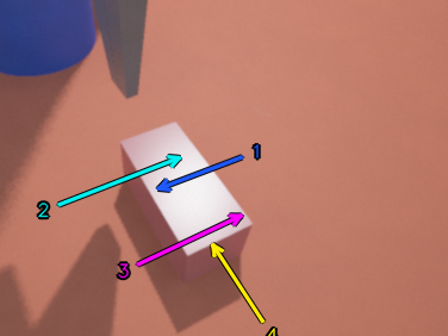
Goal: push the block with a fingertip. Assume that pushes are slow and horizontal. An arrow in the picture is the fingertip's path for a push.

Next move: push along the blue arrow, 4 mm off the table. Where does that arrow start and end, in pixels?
From (241, 157) to (158, 188)

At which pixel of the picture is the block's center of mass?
(179, 197)

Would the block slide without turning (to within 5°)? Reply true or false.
false
